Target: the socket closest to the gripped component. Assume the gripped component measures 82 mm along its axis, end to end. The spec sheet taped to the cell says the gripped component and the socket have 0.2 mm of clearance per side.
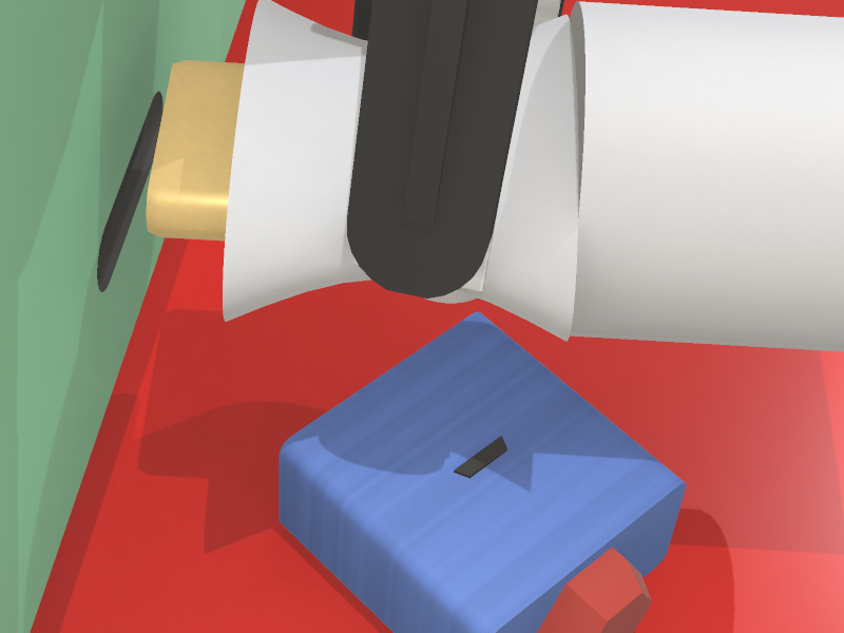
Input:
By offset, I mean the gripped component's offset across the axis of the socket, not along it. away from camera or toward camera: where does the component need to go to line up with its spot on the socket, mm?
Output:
away from camera, 4.5 mm
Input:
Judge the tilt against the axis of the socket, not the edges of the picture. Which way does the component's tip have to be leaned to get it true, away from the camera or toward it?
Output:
Away
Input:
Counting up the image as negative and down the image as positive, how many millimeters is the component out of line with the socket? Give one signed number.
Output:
-5.1 mm
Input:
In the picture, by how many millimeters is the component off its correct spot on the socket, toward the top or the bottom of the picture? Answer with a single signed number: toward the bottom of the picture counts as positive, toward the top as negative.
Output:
-5.1 mm
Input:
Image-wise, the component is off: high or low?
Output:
High
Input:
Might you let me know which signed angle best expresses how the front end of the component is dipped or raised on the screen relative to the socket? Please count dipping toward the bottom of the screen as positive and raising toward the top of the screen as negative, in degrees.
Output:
+5°
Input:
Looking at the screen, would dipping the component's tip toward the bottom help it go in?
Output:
No
